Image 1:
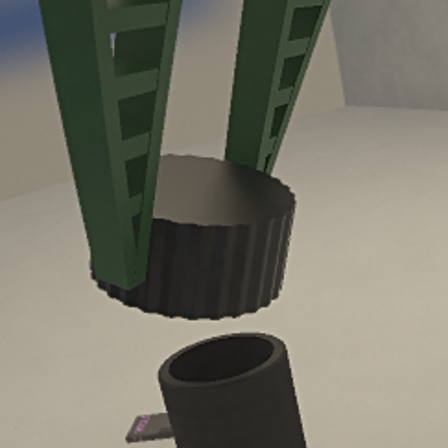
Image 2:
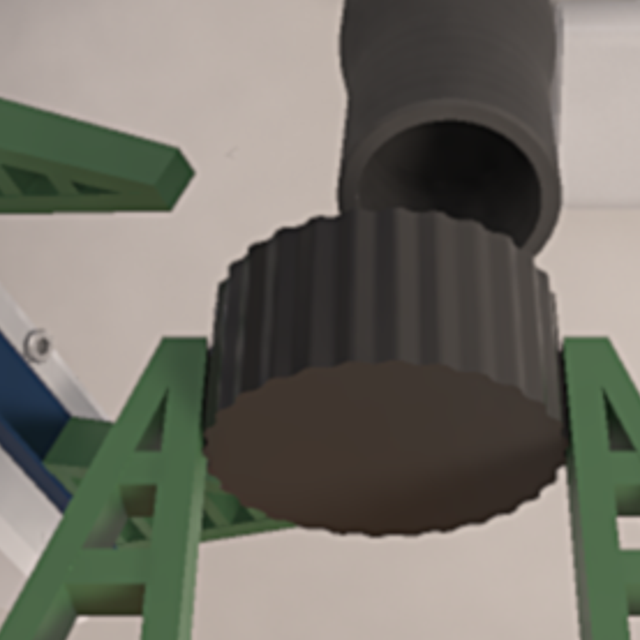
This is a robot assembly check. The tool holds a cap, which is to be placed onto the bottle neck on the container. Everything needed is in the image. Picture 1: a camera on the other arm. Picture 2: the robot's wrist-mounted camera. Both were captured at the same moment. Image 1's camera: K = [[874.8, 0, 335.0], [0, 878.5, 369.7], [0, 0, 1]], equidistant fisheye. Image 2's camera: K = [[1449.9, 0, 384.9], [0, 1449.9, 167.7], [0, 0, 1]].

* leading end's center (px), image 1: (186,273)
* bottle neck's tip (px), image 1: (220,358)
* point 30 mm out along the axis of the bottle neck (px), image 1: (181,181)
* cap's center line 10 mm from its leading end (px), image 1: (193,212)
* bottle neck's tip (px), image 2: (449,201)
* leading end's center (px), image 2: (385,312)
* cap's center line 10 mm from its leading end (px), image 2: (385,413)
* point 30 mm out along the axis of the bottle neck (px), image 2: (451,399)
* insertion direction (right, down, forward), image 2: [0.03, -0.50, 0.86]
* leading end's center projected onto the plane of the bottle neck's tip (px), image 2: (390,210)
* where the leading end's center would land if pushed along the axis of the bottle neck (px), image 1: (209,373)
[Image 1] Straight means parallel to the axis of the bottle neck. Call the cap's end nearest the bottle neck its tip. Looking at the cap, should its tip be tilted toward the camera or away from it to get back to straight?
toward
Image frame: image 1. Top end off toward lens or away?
toward
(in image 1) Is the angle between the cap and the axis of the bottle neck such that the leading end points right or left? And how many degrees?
left, 18°
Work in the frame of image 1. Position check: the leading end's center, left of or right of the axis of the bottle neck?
left
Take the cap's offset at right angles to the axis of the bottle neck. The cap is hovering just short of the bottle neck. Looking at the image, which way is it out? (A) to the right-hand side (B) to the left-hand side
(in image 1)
B
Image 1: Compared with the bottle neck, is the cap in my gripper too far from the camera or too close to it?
It's too close to the camera.
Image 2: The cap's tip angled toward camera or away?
toward
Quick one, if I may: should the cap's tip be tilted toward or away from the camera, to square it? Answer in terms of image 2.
Away
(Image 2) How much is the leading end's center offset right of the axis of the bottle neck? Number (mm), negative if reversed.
-6
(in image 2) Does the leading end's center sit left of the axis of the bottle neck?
yes
